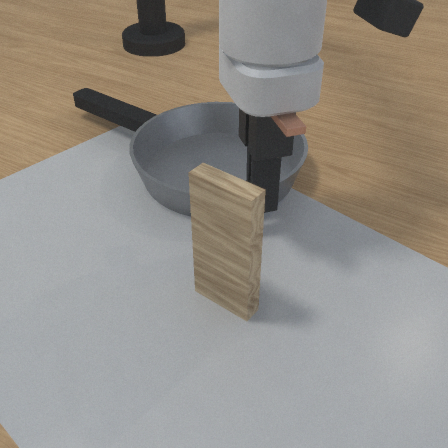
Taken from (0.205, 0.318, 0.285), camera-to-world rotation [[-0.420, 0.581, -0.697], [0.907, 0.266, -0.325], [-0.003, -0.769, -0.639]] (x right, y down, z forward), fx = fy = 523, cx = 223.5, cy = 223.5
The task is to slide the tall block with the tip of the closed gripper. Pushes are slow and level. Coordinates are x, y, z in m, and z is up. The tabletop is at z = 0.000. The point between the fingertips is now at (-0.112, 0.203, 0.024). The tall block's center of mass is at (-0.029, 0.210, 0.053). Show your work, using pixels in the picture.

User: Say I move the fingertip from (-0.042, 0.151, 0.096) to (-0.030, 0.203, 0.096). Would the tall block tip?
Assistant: Center of mass: (226, 246)
Path: (154, 160) to (216, 189)
The push is 0.096 m up, and the edge of the base is 0.024 m past the center of mass.
Tipping takes table friction over about 0.2, and most tables have more.
Answer: Yes
